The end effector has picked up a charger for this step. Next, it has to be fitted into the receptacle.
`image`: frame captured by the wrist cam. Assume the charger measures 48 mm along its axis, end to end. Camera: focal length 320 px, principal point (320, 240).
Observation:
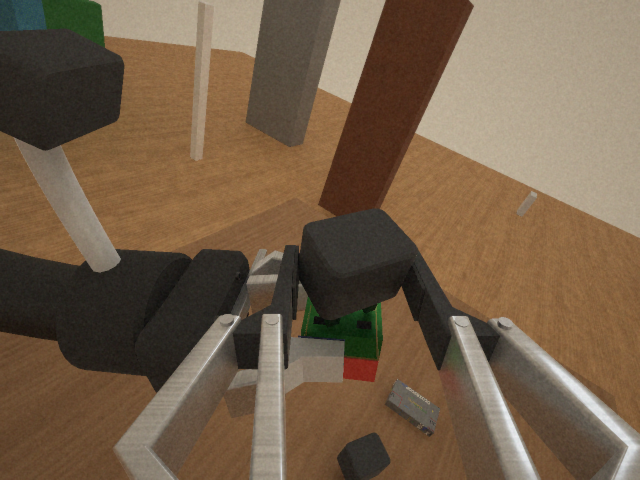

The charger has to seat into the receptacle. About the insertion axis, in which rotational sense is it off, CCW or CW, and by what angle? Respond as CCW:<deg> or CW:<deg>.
CCW:34

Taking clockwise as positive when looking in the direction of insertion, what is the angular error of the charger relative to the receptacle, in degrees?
-34°

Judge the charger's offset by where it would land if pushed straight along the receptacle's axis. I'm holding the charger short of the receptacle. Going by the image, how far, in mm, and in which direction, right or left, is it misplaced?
1.6 mm, left

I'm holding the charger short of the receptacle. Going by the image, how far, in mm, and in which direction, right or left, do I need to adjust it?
1.6 mm, right

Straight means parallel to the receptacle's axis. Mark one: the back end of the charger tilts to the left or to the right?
right

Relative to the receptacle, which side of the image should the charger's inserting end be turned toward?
Right

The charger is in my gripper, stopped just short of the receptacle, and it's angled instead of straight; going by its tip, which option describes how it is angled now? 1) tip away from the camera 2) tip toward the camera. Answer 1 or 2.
1

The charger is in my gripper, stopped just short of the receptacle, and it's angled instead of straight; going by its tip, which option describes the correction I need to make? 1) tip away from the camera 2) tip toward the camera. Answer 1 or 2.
2

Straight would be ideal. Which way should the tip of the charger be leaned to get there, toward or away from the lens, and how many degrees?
Toward the lens, 8°

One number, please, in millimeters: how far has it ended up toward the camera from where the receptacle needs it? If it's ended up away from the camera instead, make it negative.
-1.3 mm

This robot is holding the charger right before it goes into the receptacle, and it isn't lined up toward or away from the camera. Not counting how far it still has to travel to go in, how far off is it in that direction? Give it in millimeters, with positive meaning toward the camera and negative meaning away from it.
-1.3 mm

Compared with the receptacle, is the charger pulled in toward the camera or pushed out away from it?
Pushed out
